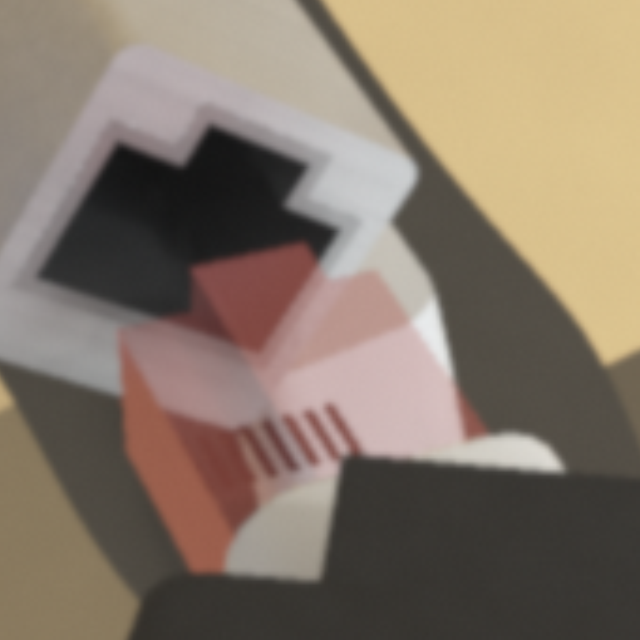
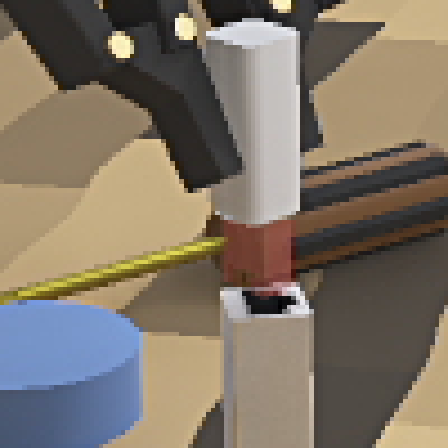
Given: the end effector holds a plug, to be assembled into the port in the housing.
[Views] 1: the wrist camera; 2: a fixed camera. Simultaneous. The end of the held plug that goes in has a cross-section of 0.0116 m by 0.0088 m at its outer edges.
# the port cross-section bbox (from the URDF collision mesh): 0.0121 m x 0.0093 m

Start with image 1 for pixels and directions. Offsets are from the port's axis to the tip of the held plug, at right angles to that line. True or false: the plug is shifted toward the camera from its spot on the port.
False

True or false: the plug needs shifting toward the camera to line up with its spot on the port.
True

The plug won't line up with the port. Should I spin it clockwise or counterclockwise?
Spin it 34.5° clockwise.

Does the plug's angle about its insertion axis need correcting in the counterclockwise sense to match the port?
No.

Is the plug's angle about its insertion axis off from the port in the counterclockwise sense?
Yes.
